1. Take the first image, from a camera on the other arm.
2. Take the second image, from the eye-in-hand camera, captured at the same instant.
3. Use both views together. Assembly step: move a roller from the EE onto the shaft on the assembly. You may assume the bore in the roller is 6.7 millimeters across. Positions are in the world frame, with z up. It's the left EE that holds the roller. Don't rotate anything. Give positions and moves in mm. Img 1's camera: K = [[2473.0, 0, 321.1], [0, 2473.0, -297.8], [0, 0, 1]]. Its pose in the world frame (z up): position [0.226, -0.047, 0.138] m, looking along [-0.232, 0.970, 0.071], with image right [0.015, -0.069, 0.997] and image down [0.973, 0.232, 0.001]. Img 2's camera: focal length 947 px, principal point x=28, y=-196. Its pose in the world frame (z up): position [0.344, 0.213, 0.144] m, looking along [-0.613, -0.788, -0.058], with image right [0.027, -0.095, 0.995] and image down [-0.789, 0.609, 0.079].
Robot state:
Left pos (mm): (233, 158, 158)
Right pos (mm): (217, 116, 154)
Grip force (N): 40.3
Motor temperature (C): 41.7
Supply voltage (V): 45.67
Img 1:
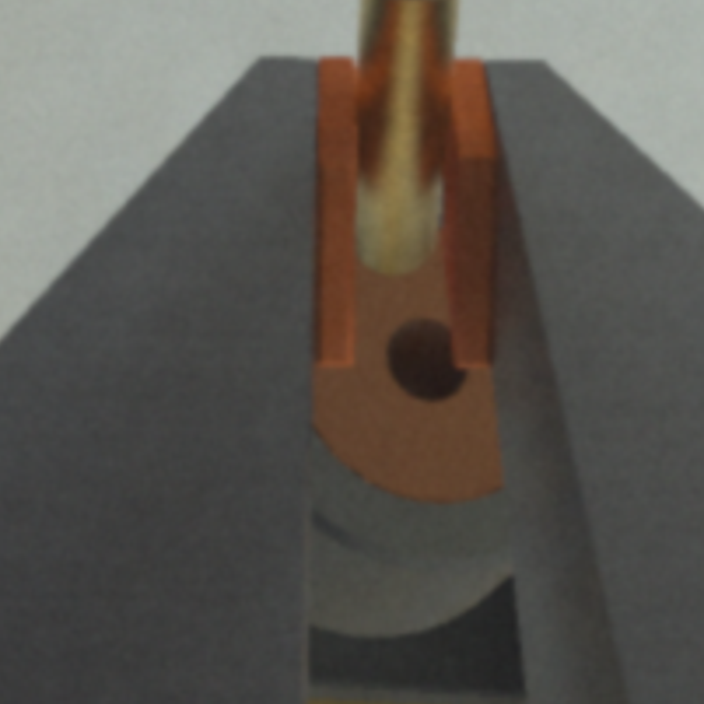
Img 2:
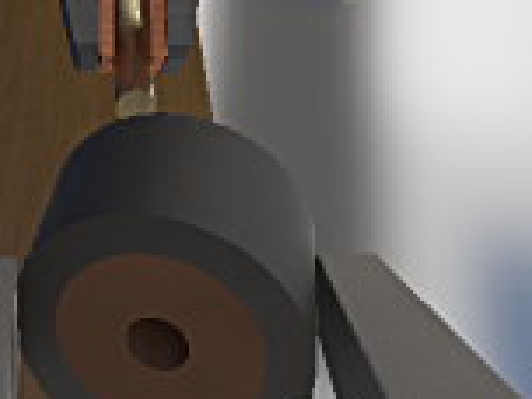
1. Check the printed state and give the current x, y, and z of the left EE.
(233, 158, 158)
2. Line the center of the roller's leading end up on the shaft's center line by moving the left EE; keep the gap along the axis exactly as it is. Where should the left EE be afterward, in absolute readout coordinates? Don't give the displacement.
(233, 158, 155)
